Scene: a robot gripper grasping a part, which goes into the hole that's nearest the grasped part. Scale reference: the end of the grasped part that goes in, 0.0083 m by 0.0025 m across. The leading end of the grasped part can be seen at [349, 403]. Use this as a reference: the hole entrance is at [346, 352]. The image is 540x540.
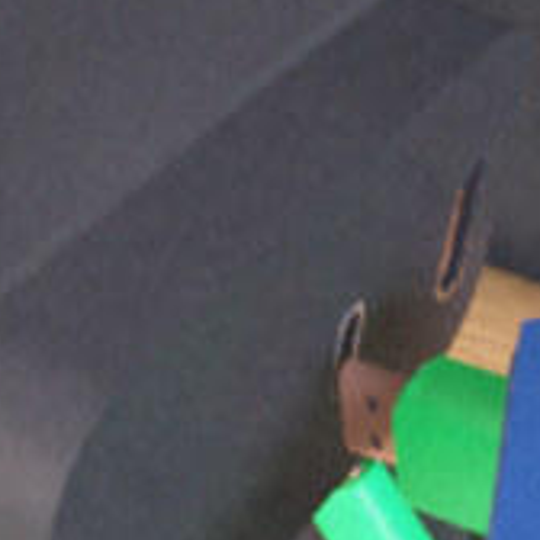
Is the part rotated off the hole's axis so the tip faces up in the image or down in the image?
Down

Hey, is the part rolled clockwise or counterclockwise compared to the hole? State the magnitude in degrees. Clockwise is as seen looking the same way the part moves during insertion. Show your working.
Across its tip, its midline runs from [345, 359] to [353, 444]
Matched to the hole, that would run from [345, 359] to [353, 444]
So it's rolled about 0°
=> 0°

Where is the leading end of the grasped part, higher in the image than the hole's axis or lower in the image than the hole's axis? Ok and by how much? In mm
Lower, 3.5 mm

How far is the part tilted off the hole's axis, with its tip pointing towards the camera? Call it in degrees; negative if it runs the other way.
-15

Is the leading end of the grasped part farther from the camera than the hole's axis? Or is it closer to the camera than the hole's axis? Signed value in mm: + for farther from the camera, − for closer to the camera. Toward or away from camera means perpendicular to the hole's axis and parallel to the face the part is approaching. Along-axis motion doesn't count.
-3.5

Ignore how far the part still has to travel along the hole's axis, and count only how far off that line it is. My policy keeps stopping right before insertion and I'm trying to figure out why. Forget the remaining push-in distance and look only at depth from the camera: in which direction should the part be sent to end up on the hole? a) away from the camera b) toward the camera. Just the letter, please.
a

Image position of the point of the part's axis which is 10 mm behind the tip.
[456, 441]

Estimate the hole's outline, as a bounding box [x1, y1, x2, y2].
[332, 309, 359, 394]

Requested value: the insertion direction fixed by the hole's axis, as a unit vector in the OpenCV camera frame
[-0.89, -0.41, 0.17]

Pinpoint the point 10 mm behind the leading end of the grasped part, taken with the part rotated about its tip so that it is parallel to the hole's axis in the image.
[461, 457]

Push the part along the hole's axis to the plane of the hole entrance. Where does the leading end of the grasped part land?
[315, 386]
